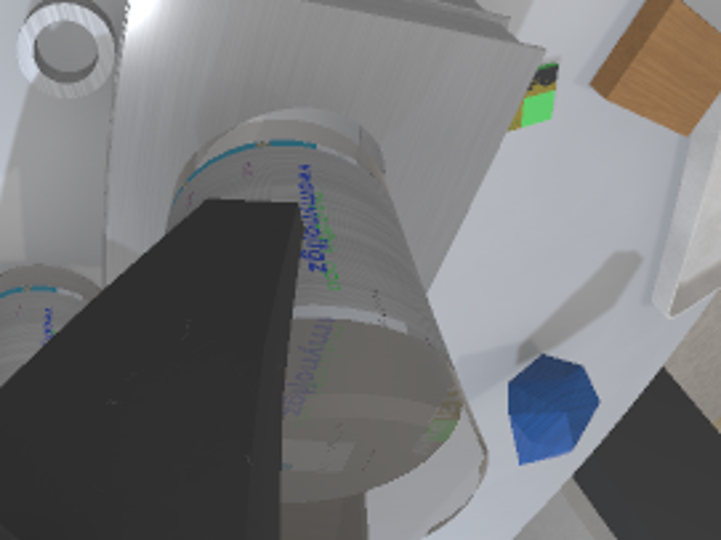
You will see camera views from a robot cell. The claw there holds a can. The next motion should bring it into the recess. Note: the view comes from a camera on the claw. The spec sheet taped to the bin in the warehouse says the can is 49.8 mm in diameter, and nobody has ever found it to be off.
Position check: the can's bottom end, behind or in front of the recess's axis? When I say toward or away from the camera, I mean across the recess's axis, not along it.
In front

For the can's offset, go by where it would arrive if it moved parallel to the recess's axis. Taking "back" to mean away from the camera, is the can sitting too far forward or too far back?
too far forward

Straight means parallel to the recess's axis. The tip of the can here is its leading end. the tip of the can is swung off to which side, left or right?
right

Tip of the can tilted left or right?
Right

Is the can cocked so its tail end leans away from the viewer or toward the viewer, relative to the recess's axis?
Toward

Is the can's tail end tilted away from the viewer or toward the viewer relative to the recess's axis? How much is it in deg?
10 degrees toward
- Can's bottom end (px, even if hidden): (281, 214)
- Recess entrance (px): (289, 194)
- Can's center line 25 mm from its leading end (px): (288, 290)
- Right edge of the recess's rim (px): (384, 162)
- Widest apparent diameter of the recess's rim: 201 px
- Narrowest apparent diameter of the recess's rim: 151 px
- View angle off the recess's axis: 43 degrees
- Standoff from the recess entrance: 14 mm
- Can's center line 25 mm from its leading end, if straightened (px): (312, 299)
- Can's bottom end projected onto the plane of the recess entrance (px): (268, 175)
